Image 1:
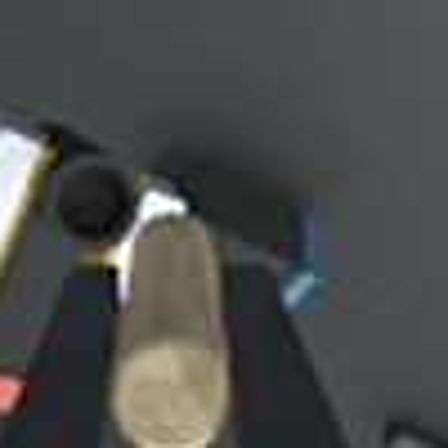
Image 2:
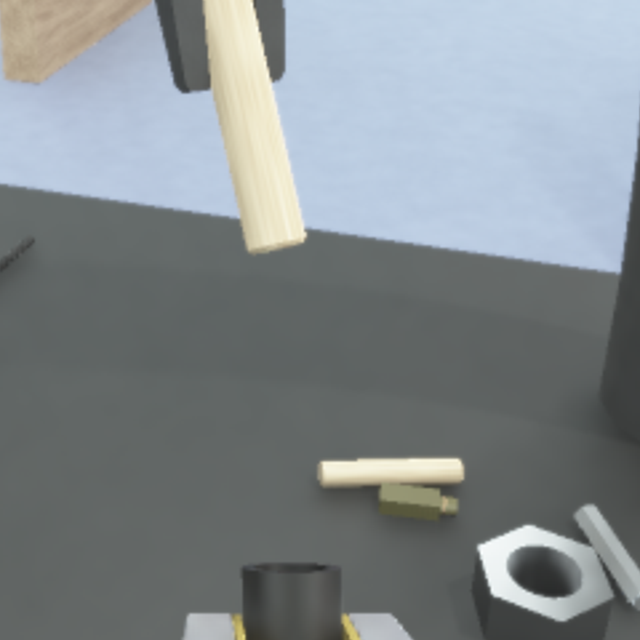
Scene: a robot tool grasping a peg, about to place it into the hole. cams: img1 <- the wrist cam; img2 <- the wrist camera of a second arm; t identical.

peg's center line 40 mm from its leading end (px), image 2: [223, 9]
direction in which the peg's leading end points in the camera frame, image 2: [0.22, 0.98, -0.05]
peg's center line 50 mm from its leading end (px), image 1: [170, 381]
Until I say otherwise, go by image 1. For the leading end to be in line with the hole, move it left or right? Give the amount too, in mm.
0 mm
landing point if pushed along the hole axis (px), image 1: [92, 187]
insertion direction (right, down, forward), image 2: [0.00, 0.99, -0.16]
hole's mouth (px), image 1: [94, 203]
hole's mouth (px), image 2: [291, 567]
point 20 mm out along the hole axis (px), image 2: [289, 435]
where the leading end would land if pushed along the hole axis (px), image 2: [282, 565]
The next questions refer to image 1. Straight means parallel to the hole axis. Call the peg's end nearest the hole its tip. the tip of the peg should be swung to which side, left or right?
left
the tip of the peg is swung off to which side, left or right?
right
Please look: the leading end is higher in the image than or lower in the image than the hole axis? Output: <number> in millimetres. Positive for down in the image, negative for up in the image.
-3
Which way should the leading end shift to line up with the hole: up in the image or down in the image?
down
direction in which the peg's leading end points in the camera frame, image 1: [0.00, -0.24, 0.97]
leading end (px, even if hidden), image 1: [170, 251]
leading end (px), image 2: [277, 248]
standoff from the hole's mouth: 50 mm
